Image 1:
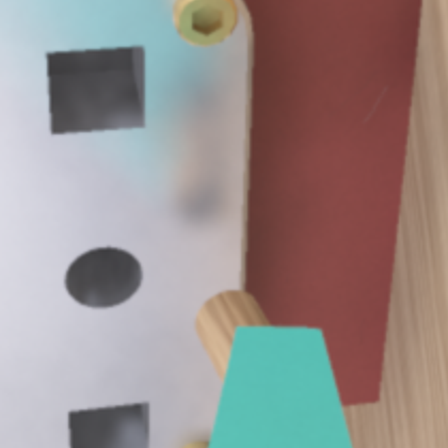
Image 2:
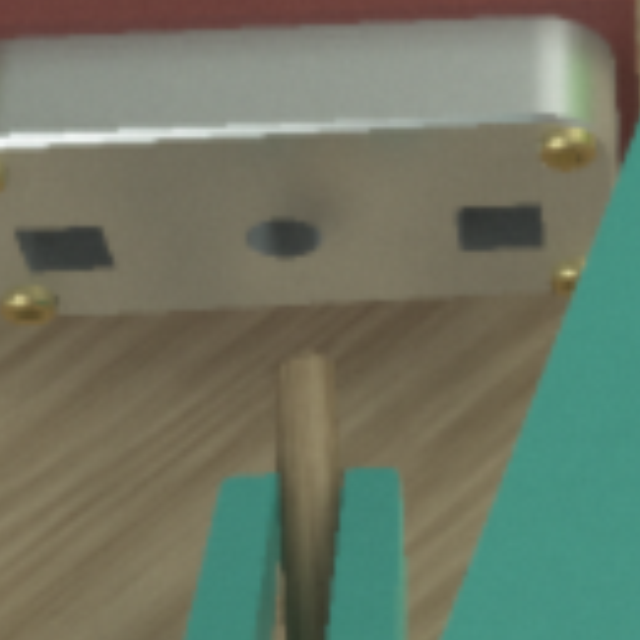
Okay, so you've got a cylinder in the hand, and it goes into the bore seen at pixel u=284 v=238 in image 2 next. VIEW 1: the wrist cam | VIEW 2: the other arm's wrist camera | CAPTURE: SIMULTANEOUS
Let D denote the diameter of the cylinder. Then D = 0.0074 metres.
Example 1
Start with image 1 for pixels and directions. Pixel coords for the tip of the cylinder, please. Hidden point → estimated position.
(223, 313)
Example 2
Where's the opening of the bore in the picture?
(103, 278)
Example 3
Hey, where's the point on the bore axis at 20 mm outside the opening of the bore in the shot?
(121, 404)
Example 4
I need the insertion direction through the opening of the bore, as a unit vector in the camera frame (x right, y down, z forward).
[-0.18, -0.48, 0.86]
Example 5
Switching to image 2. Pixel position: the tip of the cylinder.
(302, 360)
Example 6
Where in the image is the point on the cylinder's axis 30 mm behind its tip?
(317, 616)
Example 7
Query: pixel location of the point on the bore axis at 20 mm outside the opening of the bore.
(272, 394)
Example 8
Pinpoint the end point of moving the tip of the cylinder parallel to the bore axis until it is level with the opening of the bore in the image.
(307, 289)
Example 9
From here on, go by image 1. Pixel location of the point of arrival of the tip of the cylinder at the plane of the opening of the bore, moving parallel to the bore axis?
(209, 258)
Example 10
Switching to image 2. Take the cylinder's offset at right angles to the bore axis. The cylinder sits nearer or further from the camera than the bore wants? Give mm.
Further, 12.1 mm.
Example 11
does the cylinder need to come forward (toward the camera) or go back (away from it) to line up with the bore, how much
forward, 12.1 mm
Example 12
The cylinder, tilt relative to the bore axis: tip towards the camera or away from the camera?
Towards
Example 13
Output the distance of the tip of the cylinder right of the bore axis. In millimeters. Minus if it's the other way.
3.2
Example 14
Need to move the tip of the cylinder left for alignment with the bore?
Yes
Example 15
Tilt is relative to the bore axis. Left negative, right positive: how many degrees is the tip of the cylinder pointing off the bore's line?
-7°
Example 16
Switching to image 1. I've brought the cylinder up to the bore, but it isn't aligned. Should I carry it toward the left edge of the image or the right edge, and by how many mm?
The left edge, 12.5 mm
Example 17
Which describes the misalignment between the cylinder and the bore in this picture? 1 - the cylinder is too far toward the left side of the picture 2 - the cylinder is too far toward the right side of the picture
2
